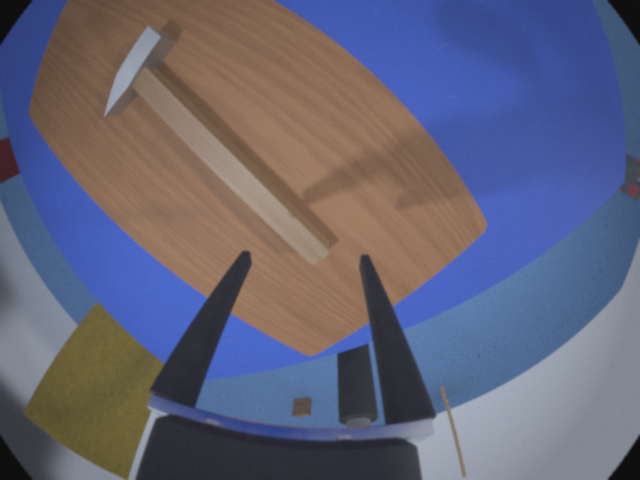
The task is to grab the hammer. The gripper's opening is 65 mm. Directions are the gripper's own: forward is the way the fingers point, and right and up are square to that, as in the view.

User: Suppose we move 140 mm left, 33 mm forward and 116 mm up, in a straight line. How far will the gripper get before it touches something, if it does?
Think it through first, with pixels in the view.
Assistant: Path of the gripper's tip: (304, 259) to (128, 96)
Height above the table: 66 mm to 32 mm
Nothing is in the way.
Answer: All the way
